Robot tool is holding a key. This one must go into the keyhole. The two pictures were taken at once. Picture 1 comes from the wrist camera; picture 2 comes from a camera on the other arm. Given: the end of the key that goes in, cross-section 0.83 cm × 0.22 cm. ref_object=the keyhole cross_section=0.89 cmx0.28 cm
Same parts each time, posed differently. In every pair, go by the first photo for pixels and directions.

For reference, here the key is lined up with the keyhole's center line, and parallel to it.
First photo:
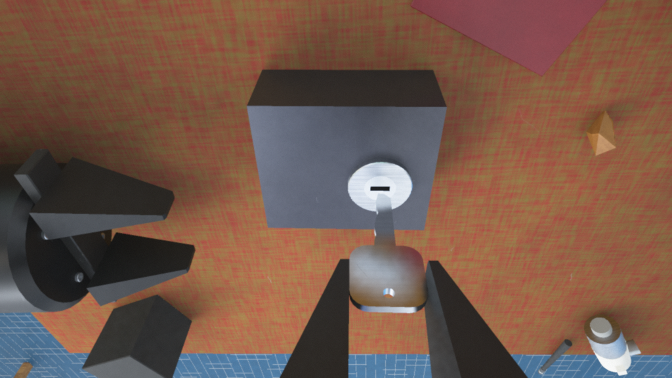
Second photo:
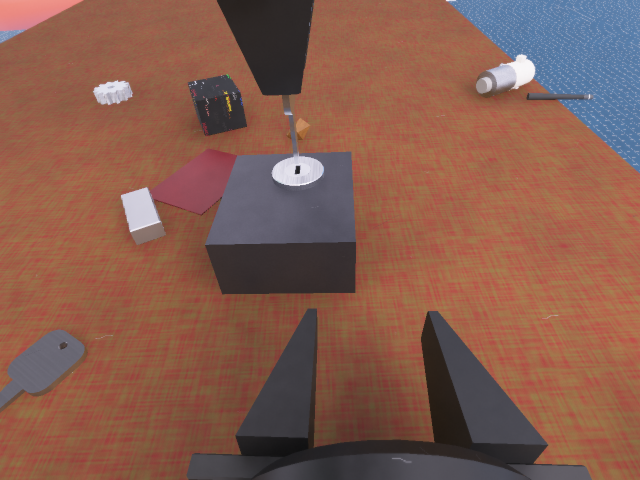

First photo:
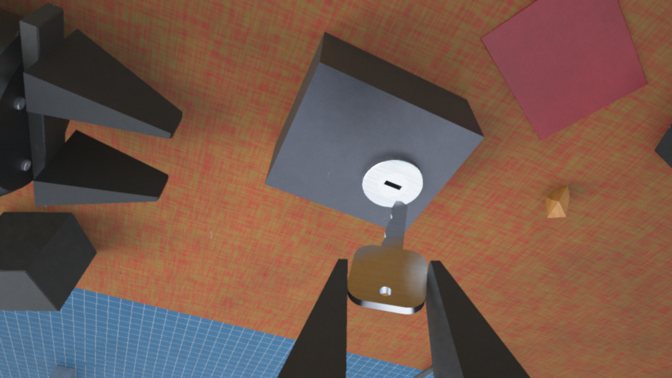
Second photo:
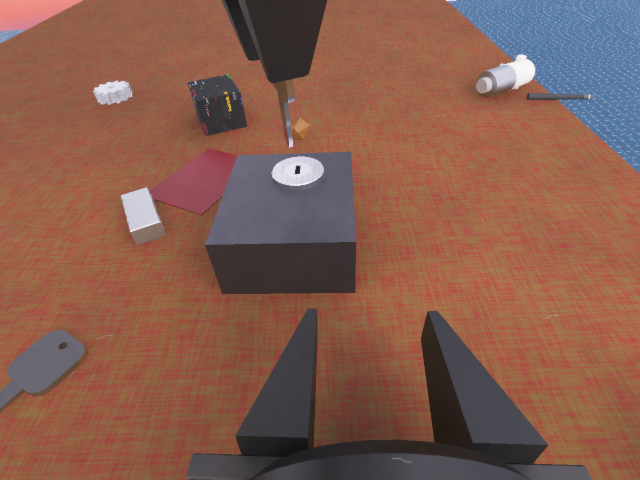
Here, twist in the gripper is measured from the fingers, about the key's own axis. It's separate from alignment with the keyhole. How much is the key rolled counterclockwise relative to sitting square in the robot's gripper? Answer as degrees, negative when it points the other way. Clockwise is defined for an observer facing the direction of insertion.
0

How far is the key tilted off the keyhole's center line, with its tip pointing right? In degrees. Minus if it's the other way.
9

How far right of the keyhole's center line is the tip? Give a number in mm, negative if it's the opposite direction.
1.5

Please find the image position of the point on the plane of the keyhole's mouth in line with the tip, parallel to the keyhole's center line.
(395,181)

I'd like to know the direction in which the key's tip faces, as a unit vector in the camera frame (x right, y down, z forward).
[0.21, -0.57, 0.80]

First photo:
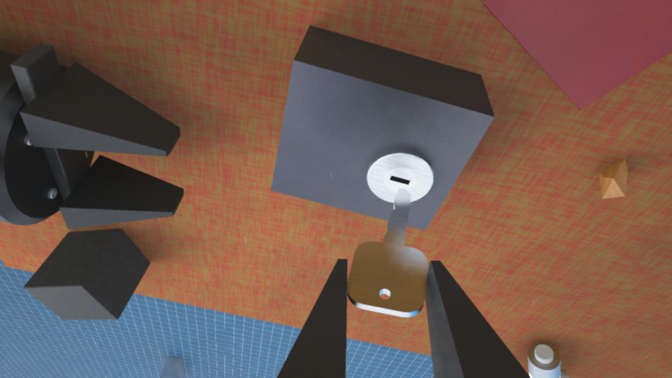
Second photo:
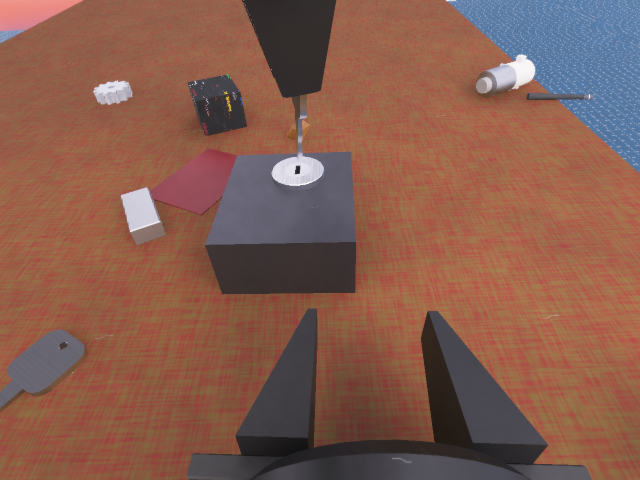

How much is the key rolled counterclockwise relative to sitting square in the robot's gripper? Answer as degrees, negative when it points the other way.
1

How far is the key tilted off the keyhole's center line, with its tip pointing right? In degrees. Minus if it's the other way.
7

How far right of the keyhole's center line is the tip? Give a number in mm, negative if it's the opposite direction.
0.9

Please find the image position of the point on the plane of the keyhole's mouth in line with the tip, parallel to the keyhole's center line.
(402,183)

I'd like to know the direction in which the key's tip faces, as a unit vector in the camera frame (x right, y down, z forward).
[0.23, -0.69, 0.68]

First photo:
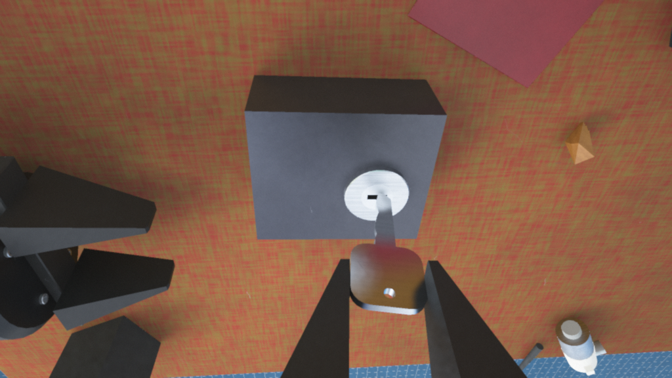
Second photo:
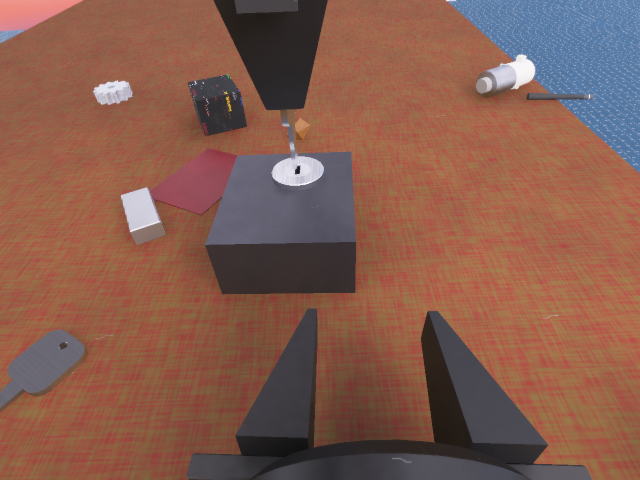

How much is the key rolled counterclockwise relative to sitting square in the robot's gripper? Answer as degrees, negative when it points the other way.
-9

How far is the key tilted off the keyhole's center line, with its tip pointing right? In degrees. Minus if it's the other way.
5

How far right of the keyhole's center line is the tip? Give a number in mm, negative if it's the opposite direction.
1.7

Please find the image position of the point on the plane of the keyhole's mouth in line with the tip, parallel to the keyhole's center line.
(380,194)

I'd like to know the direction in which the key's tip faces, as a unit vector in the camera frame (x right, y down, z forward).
[0.03, -0.64, 0.77]

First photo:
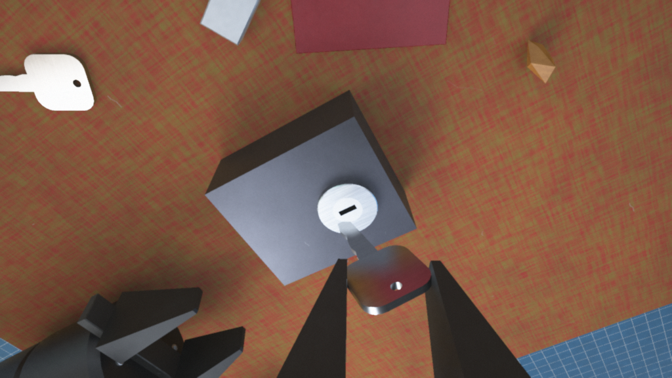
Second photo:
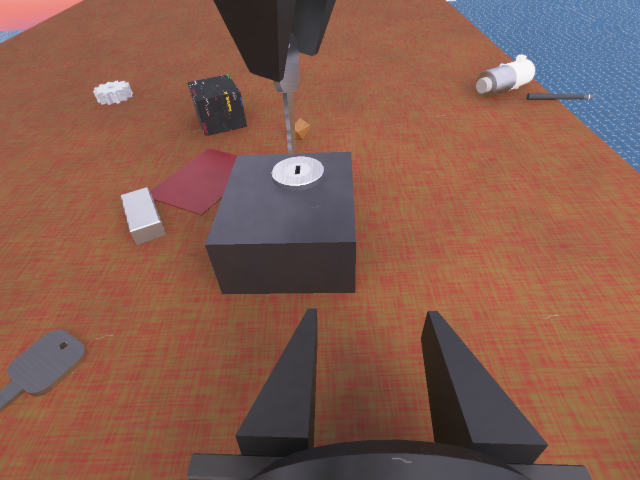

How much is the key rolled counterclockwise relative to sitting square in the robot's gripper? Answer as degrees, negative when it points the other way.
16

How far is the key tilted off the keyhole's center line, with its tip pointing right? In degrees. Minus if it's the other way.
-20

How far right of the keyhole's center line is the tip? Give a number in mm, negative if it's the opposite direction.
-3.9

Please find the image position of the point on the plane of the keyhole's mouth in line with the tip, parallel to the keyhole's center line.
(339,210)

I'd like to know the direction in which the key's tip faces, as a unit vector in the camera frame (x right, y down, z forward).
[-0.35, -0.34, 0.87]

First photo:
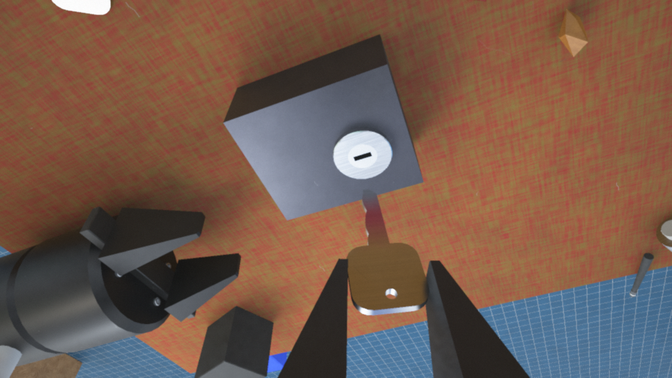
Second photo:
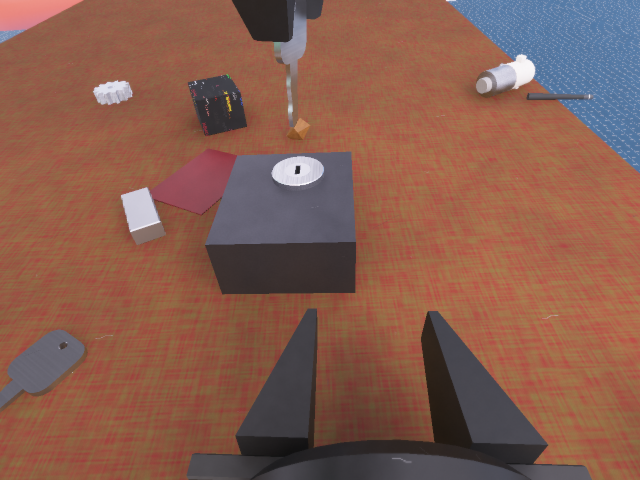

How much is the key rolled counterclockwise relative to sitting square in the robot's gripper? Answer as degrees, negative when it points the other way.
0

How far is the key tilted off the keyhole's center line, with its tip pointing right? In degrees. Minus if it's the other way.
-6

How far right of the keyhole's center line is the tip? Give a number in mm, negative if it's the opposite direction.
-0.1

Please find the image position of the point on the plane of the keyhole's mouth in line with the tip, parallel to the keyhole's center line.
(362,156)

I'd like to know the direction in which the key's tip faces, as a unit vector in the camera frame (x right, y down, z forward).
[-0.11, -0.68, 0.72]
